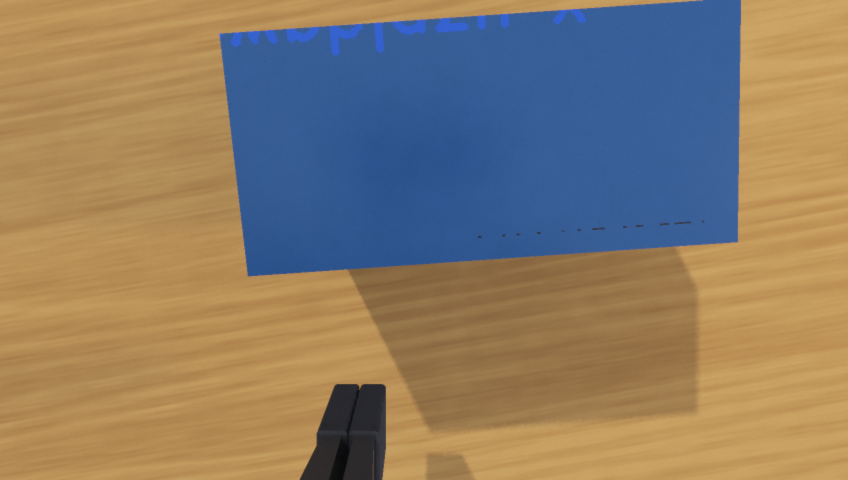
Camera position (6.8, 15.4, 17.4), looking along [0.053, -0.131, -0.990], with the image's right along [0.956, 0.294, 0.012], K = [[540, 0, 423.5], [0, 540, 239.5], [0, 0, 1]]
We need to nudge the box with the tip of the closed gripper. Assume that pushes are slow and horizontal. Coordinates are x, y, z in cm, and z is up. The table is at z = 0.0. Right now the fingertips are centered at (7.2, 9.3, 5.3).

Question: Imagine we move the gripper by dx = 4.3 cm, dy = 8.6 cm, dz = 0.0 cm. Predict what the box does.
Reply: It slides, and turns counterclockwise by about 30° (seen from above).
